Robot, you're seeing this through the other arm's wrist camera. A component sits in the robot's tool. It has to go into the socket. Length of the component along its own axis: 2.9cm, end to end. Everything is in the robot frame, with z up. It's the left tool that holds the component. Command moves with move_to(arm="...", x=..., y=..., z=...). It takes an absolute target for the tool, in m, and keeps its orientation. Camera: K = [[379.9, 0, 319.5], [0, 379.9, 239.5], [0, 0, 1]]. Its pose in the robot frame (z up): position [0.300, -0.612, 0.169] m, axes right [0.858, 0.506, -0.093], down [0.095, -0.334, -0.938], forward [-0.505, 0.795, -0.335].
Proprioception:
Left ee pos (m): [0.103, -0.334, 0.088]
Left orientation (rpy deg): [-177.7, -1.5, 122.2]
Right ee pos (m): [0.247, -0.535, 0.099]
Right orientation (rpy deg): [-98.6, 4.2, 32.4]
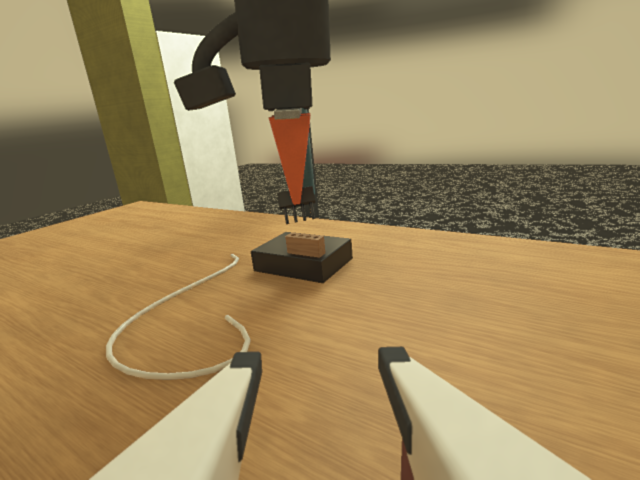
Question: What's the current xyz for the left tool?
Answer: [0.103, -0.334, 0.088]
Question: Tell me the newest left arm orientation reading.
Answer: [-177.7, -1.5, 122.2]
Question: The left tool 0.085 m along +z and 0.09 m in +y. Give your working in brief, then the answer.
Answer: Now at [0.103, -0.334, 0.088]
Move by [0.000, 0.090, 0.085]
x: 0.103 + 0.000 = 0.103
y: -0.334 + 0.090 = -0.244
z: 0.088 + 0.085 = 0.173
Answer: move_to(arm="left", x=0.103, y=-0.244, z=0.173)
